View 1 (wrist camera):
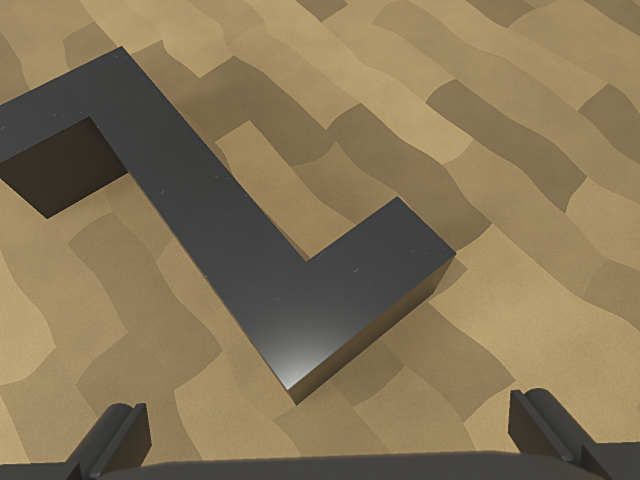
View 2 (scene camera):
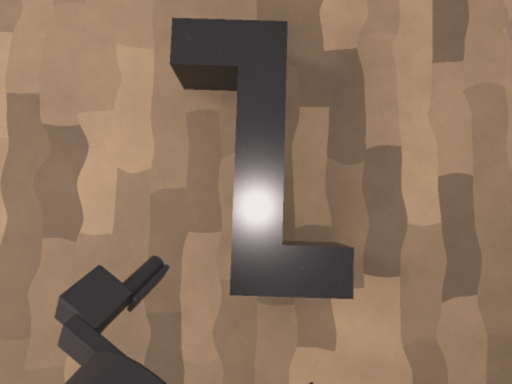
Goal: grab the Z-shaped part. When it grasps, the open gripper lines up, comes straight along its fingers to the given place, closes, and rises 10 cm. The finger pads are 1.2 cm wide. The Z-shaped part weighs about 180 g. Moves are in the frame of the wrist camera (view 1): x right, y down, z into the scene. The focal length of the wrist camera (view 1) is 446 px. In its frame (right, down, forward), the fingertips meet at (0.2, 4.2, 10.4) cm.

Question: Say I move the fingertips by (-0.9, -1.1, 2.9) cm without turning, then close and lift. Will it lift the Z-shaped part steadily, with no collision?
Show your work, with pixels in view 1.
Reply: Open fingertips: (158, 347) and (438, 336)
Their height above the table: 2.4 cm
Way in: clear.
The fingers overlap it by 1.7 cm from their tips.
They meet a corner or a slope.
That's too steep for friction to hold.
Answer: No.

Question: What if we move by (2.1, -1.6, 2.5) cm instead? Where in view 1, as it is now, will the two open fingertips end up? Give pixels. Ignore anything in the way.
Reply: (254, 333) and (542, 322)
